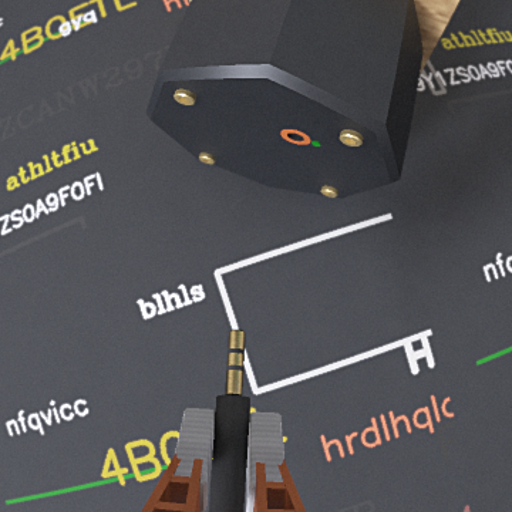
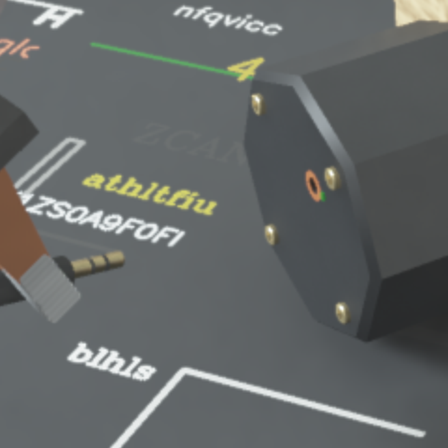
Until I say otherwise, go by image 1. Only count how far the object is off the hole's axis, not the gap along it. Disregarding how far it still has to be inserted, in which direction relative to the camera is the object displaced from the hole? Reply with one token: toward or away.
away
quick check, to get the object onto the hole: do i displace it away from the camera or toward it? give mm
toward the camera, 2.0 mm
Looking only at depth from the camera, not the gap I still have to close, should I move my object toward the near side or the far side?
Toward the near side.
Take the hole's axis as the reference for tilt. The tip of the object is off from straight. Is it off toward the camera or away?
away
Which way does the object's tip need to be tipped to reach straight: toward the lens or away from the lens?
Toward the lens, by 17°.
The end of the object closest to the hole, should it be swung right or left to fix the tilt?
It should be swung right.
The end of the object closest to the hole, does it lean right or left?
It leans left.
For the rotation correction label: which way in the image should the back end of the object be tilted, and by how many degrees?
Left, 14°
